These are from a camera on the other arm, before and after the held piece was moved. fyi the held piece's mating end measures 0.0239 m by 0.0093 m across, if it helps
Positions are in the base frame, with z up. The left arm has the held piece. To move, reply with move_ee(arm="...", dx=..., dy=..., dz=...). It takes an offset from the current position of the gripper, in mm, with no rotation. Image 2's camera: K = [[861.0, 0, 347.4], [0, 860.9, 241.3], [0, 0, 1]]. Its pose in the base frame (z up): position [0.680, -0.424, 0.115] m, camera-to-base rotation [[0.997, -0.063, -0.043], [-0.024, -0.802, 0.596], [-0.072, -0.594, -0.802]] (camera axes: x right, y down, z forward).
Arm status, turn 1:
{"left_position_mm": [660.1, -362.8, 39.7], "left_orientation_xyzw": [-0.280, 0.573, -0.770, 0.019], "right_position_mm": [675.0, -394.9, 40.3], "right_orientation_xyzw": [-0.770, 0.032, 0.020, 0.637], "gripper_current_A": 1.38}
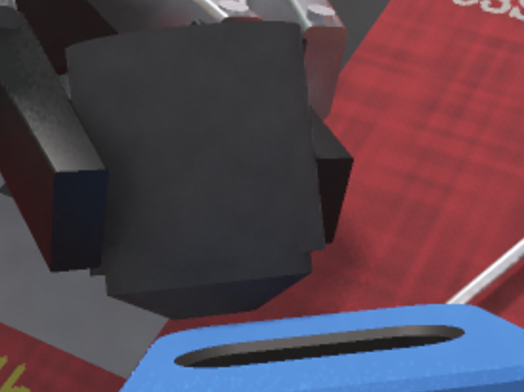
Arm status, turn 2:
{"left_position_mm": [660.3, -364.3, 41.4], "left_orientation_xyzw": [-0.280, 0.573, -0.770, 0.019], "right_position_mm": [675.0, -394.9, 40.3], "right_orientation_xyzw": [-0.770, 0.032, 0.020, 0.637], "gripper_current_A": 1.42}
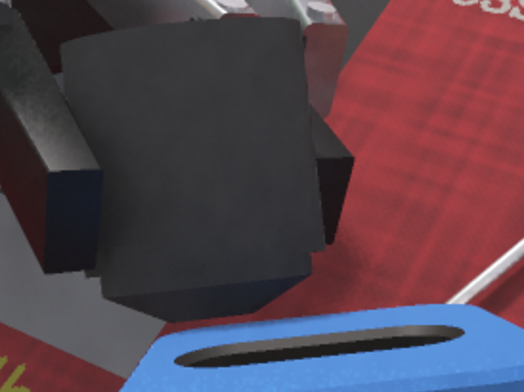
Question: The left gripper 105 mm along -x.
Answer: move_ee(arm="left", dx=-105.0, dy=0.0, dz=0.0)
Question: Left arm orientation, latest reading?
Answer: [-0.280, 0.573, -0.770, 0.019]
